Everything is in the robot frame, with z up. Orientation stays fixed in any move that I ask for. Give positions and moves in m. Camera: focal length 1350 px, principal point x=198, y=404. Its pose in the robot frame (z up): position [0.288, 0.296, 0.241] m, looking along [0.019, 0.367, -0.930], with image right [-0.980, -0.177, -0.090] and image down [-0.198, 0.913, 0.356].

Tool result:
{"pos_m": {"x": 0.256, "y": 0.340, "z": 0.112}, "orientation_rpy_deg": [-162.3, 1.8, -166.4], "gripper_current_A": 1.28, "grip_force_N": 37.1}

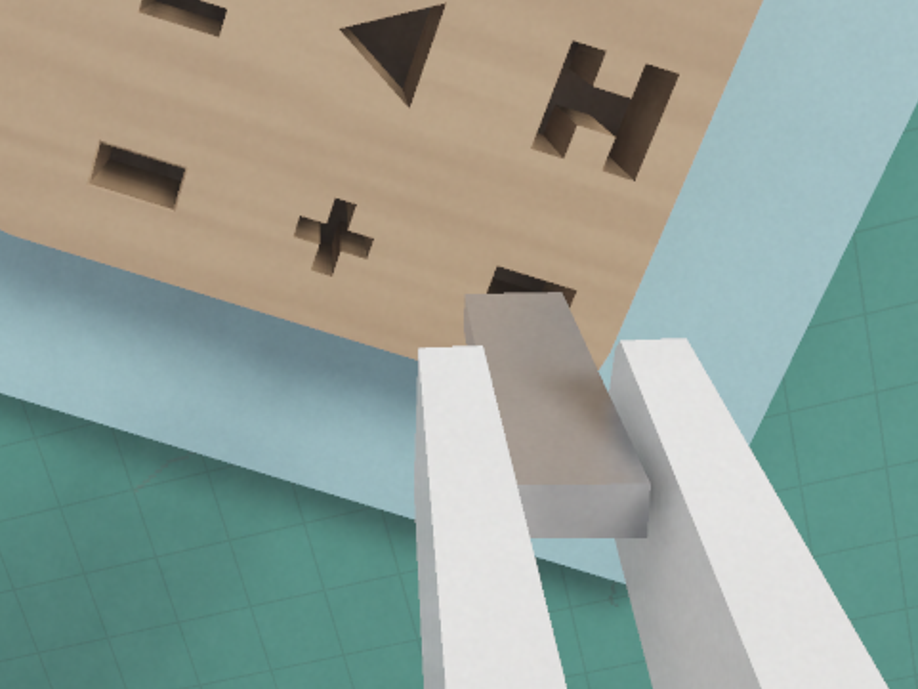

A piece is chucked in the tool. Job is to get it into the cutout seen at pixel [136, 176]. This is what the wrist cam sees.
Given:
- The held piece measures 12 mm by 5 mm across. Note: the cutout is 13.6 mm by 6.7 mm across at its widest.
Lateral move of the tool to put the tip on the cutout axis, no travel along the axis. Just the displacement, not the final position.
{"x": 0.053, "y": 0.001, "z": 0.000}
